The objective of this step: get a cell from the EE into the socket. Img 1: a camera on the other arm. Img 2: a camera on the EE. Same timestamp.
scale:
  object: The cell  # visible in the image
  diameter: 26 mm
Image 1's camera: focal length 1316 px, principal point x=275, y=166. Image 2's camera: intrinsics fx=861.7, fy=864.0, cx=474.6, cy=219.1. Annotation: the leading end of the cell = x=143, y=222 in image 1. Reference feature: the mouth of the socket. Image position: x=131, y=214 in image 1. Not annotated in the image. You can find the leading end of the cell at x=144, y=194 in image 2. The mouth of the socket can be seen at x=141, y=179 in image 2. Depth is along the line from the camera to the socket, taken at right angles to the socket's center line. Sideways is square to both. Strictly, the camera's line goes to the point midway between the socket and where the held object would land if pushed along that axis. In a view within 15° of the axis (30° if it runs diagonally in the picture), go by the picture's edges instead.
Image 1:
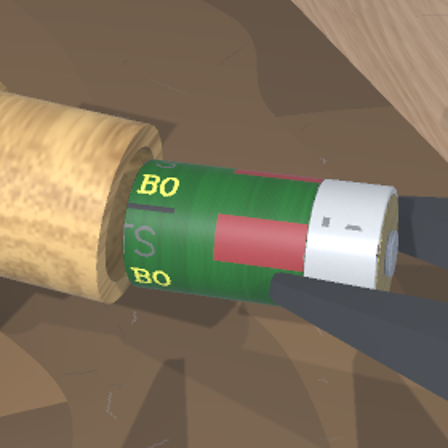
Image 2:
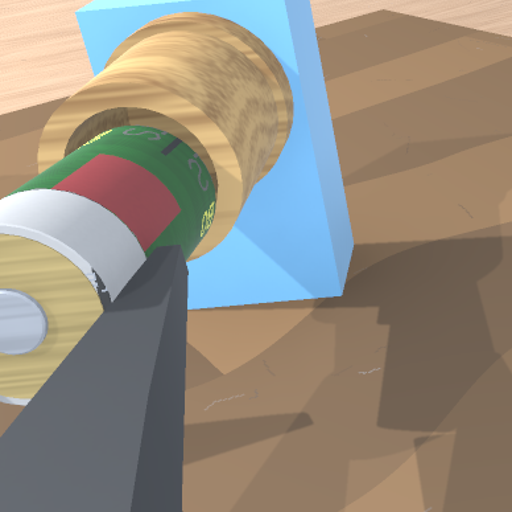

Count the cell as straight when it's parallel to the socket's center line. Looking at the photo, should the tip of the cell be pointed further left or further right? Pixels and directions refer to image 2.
It should be pointed further left.

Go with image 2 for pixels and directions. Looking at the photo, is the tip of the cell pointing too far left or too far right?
It's pointing too far right.

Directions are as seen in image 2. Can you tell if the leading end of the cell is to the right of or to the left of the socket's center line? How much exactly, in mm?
right, 2.1 mm

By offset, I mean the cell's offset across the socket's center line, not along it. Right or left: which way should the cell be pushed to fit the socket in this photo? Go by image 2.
It should be pushed to the left.

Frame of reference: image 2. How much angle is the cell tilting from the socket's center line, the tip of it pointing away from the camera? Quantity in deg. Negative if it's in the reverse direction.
5.4

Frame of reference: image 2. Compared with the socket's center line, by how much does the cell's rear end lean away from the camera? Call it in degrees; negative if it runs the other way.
-5.4

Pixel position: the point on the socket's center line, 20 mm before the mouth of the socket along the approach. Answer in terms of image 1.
x=225, y=236

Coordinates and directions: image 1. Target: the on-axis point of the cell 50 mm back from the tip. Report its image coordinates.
x=387, y=253

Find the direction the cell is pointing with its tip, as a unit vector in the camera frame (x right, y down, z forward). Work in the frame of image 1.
[-0.97, -0.11, 0.22]

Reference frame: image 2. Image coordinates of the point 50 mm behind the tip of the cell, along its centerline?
x=12, y=319

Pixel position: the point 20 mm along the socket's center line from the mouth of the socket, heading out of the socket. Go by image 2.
x=100, y=229

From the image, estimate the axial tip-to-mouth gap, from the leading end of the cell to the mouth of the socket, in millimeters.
2.5 mm

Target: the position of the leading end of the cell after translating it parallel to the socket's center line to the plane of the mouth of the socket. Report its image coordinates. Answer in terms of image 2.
x=148, y=188

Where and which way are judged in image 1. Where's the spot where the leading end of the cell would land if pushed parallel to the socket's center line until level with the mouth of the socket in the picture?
x=132, y=219

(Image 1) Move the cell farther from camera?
No

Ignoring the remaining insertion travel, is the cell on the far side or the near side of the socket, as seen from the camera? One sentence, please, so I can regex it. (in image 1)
It is on the far side.
